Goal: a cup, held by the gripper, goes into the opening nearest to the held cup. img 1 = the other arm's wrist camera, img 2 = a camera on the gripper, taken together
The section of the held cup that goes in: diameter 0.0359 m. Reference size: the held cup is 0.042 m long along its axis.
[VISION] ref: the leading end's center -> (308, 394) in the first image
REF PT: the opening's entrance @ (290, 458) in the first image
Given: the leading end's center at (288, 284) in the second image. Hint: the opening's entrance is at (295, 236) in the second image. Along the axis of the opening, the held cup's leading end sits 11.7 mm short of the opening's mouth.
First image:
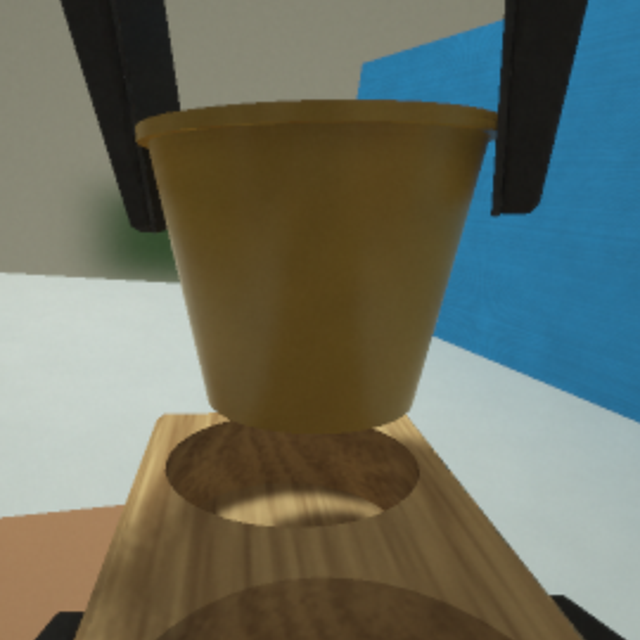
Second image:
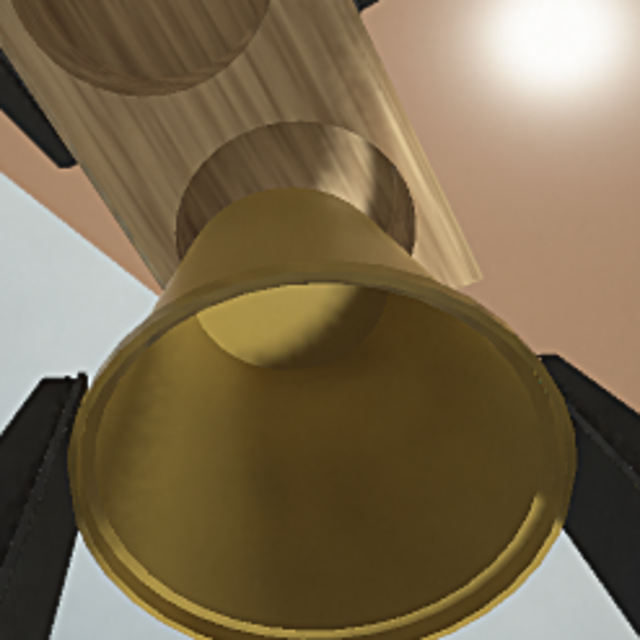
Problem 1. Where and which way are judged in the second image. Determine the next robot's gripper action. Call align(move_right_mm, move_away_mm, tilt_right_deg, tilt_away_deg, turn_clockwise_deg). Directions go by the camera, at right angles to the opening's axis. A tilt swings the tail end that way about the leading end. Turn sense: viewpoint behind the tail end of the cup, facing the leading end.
align(2.5, -2.9, 0, 0, 0)
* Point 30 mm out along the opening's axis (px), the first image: (292, 292)
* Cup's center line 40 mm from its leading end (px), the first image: (314, 147)
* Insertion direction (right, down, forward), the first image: [0.01, 0.94, 0.34]
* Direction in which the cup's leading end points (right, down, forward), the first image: [0.01, 0.94, 0.34]
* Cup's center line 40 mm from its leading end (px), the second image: (315, 474)
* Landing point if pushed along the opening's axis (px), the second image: (284, 252)
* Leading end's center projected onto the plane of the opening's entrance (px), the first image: (307, 453)
